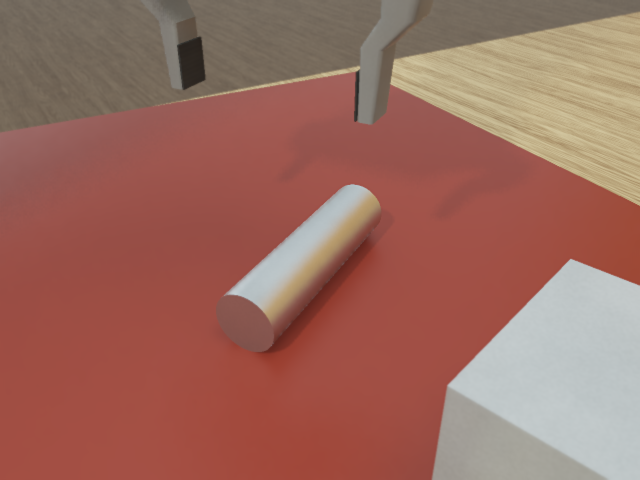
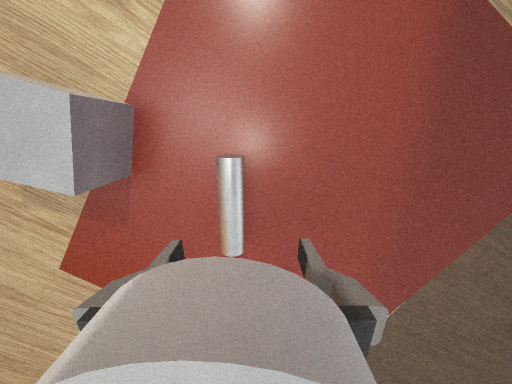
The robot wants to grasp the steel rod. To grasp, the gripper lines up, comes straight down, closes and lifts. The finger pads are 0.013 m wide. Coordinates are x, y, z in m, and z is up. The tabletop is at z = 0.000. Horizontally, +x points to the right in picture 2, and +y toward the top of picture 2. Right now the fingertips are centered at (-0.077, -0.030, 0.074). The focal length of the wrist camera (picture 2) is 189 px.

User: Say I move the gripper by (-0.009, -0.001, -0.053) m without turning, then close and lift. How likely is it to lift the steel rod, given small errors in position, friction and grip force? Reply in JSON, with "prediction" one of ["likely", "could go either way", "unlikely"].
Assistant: {"prediction": "unlikely"}
